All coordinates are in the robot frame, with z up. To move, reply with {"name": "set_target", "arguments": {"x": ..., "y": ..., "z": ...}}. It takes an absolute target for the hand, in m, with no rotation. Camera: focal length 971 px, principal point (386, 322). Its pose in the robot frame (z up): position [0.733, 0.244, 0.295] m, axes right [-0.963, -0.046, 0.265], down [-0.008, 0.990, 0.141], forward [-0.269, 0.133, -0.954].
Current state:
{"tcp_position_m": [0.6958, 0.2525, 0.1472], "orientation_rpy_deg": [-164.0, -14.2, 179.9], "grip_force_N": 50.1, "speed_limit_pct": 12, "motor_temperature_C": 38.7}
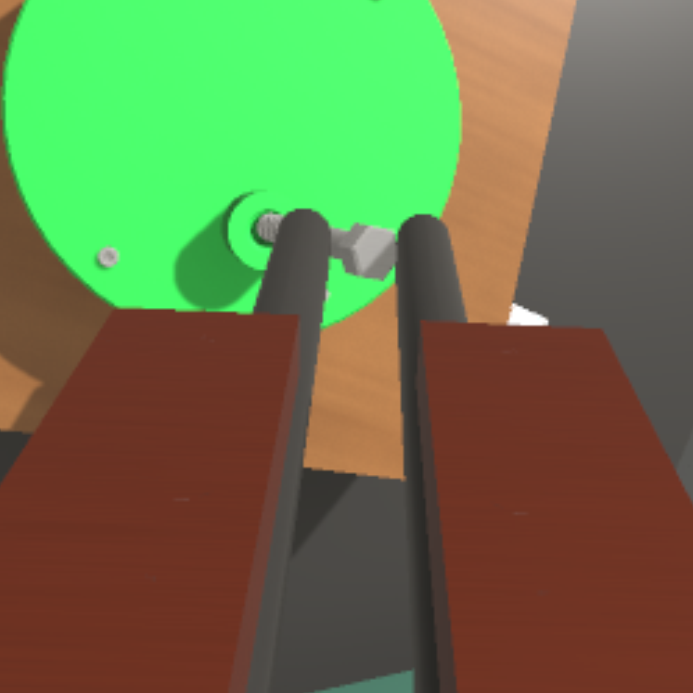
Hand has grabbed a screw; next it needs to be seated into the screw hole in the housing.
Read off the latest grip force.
50.1 N

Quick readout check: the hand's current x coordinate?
0.6958 m
